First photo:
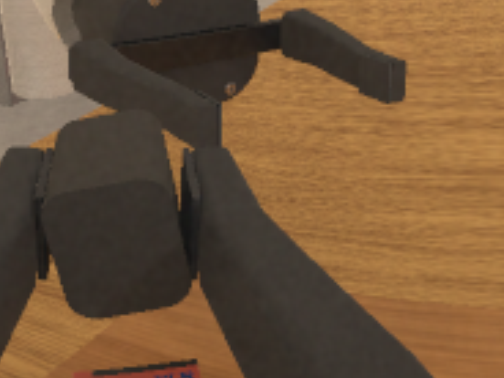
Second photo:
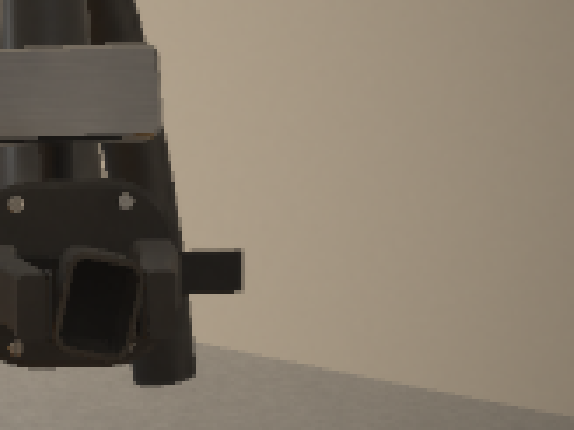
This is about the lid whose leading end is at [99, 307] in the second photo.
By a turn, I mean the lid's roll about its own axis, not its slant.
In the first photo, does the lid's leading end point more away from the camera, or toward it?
away
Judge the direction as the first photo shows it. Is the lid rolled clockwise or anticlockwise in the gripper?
anticlockwise
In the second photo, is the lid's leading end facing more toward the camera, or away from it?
toward
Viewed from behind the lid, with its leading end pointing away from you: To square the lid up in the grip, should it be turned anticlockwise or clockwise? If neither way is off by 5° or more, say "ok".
clockwise
